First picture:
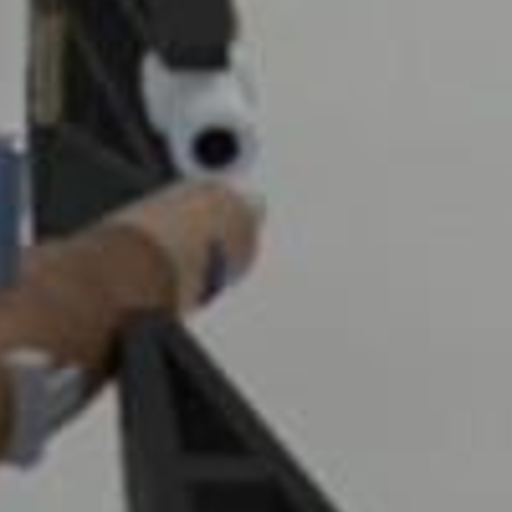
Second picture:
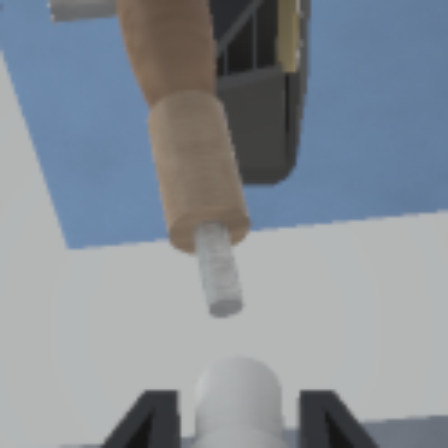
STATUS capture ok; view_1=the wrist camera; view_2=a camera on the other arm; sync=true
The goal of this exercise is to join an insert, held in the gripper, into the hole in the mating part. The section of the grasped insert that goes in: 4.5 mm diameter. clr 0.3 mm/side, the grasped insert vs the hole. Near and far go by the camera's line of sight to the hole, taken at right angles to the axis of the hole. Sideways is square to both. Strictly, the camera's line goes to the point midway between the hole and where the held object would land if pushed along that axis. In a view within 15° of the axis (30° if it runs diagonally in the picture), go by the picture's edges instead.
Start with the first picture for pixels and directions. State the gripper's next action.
Swing the insert's rear end 21.8 deg to the right and 20.7 deg away from the viewer, pivoting on its leading end. Move the insert 1 mm to the left and 1 mm away from the viewer. Then guide it straight in.
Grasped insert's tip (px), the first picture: (245, 209)
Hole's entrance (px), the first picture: (215, 147)
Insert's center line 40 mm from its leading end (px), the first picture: (67, 315)
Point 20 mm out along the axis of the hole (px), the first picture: (241, 230)
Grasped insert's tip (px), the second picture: (226, 308)
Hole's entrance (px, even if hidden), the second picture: (239, 392)
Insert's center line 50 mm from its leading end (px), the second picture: (163, 15)
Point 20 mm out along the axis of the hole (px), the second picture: (238, 299)
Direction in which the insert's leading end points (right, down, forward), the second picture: [0.17, 0.84, -0.51]
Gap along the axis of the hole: 19 mm
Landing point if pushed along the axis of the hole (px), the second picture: (224, 395)
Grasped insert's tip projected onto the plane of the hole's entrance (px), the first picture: (220, 134)
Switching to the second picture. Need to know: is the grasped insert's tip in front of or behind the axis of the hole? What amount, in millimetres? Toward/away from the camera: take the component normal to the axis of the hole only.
0 mm
